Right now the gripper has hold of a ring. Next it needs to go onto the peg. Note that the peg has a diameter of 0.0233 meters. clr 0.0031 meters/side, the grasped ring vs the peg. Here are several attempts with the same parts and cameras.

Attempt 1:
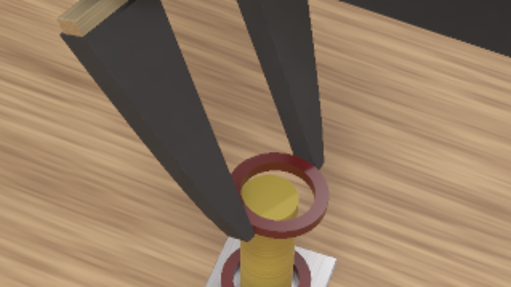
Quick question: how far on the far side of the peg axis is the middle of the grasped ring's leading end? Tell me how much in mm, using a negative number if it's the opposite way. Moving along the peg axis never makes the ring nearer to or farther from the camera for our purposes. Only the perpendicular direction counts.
-2
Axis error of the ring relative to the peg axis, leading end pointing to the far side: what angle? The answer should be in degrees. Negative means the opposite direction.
-2
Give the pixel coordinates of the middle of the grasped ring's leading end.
(277, 199)
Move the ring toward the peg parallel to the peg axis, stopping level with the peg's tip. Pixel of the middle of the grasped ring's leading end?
(277, 202)

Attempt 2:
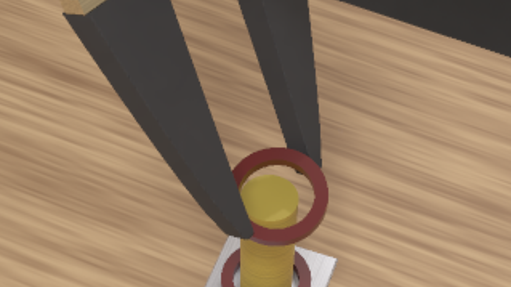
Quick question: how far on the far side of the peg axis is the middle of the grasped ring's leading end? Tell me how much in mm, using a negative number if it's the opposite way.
-5
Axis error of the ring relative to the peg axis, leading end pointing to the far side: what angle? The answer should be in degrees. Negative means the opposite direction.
13
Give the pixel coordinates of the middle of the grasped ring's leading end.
(277, 199)
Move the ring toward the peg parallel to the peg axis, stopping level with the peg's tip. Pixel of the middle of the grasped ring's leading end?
(276, 208)

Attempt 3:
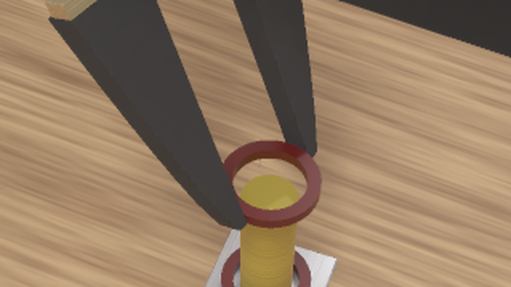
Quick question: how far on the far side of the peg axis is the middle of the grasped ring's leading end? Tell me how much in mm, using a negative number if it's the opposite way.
0
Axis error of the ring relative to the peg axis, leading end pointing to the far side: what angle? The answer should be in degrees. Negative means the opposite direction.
0
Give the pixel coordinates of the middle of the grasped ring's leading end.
(269, 187)
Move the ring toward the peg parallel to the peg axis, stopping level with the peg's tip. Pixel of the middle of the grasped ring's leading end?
(269, 197)

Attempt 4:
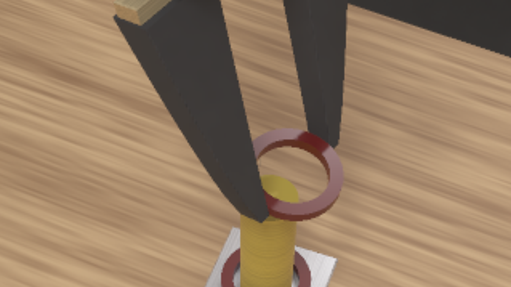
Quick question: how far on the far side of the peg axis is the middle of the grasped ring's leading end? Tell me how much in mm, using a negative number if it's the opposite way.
2
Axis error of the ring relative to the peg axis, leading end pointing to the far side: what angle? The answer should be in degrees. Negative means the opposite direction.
4
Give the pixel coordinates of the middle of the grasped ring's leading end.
(290, 177)
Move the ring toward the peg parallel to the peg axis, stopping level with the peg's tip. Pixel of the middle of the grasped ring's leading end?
(289, 194)

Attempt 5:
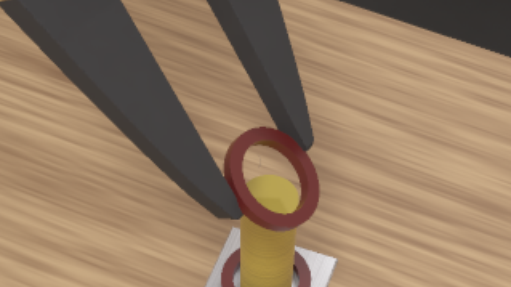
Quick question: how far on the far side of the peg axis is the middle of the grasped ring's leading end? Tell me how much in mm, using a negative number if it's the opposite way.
-9
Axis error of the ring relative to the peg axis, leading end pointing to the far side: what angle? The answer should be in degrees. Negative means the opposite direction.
10
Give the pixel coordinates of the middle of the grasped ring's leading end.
(268, 181)
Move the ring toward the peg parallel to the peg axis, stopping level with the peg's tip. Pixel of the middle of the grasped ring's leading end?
(267, 216)

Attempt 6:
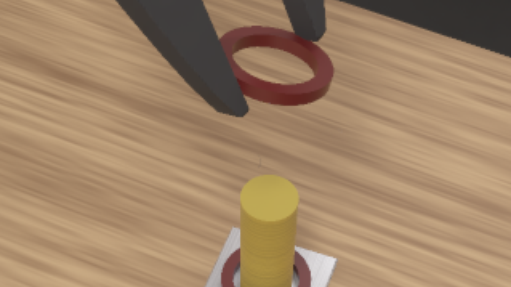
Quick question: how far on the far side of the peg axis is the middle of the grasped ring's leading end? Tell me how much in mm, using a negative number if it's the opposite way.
-4
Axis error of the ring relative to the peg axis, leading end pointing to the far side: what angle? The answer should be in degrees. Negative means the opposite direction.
-14
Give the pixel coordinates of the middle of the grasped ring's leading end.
(272, 71)
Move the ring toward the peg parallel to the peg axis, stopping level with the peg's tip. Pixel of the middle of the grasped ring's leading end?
(267, 205)

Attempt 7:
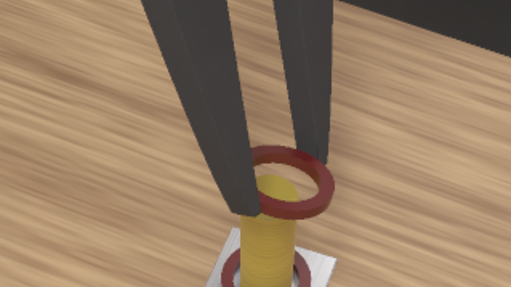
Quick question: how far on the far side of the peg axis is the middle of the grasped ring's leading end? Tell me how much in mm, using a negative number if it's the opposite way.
-3
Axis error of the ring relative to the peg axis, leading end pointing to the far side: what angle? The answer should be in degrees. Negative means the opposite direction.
-14
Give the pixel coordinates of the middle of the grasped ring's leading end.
(281, 186)
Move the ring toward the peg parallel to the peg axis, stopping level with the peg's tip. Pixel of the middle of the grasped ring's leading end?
(280, 204)

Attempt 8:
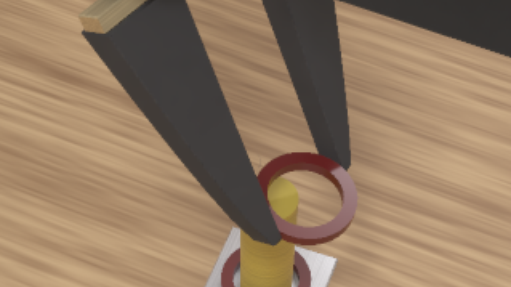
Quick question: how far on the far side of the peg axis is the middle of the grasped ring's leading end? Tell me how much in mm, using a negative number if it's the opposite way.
-9
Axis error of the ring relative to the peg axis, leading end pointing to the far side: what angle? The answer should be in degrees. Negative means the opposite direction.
3
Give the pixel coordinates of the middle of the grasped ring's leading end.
(304, 201)
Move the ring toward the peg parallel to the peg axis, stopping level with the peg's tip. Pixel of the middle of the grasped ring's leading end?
(302, 217)
